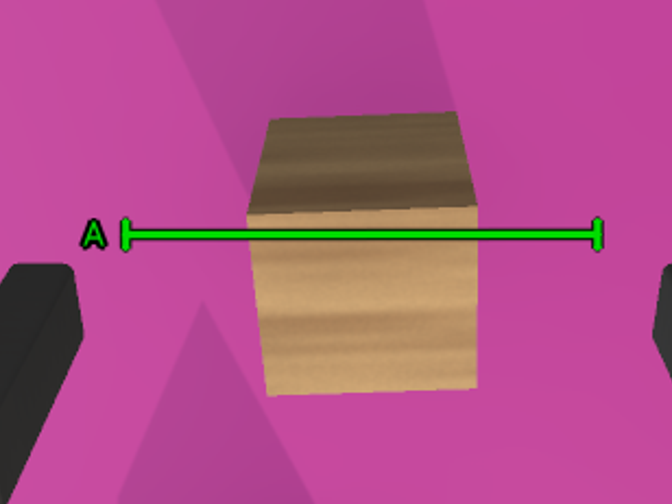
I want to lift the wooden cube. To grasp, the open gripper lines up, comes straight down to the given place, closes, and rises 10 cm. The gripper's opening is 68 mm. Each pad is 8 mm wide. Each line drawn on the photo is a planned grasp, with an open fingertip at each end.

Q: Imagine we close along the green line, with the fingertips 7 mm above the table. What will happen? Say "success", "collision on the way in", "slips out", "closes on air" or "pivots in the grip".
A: success
